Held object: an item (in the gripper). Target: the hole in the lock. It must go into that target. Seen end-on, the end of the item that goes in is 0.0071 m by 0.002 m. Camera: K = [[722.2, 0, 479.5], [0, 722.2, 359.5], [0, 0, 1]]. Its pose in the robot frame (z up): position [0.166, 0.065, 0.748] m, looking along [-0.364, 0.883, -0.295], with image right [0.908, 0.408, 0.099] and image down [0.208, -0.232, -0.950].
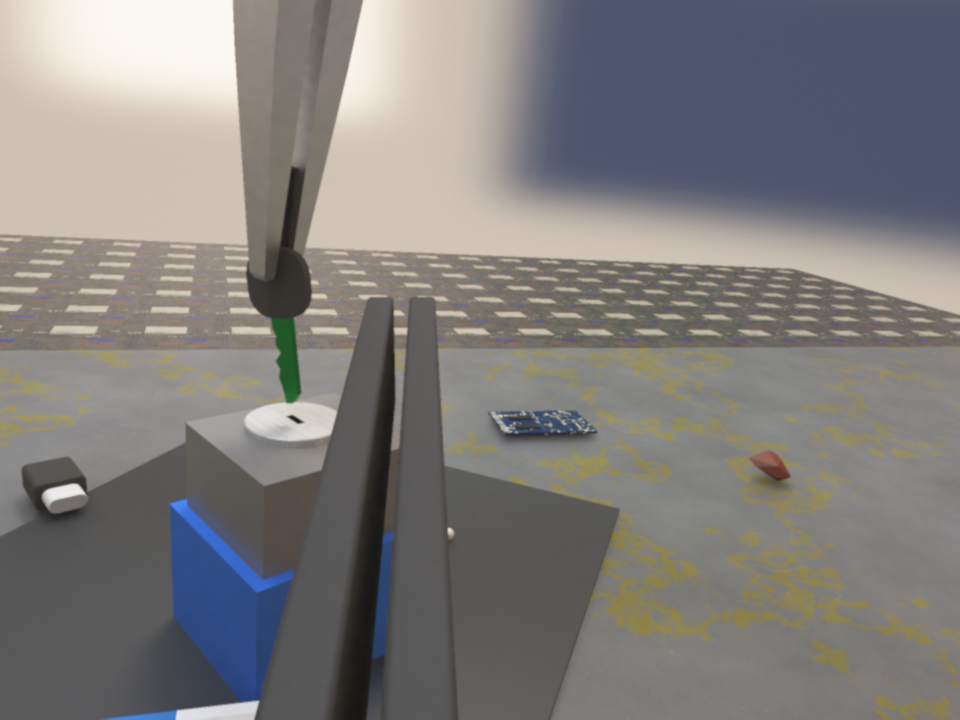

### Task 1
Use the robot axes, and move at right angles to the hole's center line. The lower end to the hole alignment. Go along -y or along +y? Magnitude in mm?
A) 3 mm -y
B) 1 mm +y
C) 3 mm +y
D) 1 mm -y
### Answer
C

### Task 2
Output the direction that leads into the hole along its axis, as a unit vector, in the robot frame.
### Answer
[0.00, 0.00, -1.00]

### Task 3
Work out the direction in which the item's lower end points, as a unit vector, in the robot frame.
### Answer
[0.16, -0.01, -0.99]

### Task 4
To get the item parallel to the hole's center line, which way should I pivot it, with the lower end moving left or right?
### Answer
Left

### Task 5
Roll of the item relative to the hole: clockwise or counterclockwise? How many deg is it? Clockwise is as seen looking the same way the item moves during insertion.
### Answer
24° counterclockwise

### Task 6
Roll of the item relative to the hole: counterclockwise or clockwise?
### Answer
Counterclockwise

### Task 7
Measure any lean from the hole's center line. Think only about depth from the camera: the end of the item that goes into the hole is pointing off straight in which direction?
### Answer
Toward the camera

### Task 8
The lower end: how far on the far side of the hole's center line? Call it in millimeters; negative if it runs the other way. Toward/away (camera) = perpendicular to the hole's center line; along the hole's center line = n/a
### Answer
-2

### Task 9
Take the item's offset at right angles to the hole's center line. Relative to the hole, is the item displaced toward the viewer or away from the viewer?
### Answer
Toward the viewer

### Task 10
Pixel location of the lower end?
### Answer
x=291, y=402

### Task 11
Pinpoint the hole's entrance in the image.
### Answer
x=295, y=419

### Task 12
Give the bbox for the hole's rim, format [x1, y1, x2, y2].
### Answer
[285, 414, 305, 424]

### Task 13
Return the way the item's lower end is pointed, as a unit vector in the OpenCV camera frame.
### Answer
[0.04, 0.97, 0.23]

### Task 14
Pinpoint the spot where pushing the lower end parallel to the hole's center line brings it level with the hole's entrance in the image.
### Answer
x=290, y=422

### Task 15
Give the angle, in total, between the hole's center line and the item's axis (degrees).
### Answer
9
